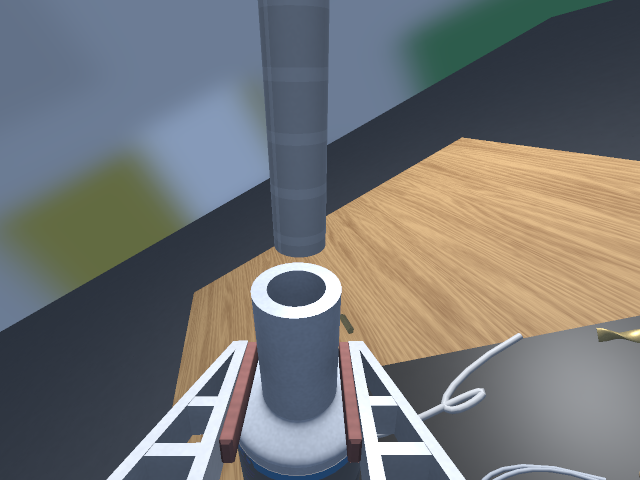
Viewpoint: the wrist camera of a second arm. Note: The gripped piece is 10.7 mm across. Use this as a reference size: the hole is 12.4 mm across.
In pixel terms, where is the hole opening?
(296, 287)
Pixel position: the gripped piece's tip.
(300, 244)
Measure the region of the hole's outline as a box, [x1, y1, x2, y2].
[266, 270, 325, 306]
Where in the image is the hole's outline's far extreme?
(296, 270)
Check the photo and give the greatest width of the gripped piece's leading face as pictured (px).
51
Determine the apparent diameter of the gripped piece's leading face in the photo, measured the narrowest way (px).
25
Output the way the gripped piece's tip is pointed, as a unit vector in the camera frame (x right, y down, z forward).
[-0.01, 0.87, 0.48]
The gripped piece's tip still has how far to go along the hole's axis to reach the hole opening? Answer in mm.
7.7 mm
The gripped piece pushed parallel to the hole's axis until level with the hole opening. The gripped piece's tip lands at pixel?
(300, 274)
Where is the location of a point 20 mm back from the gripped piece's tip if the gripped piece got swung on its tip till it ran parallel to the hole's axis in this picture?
(297, 148)
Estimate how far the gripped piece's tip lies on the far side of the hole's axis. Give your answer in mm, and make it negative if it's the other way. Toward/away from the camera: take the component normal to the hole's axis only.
+4.6
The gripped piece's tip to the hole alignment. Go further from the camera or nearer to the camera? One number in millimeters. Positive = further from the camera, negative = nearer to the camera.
-4.6
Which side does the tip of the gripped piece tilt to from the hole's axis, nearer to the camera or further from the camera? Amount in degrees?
0 deg
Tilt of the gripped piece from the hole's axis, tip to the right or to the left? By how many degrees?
0 deg
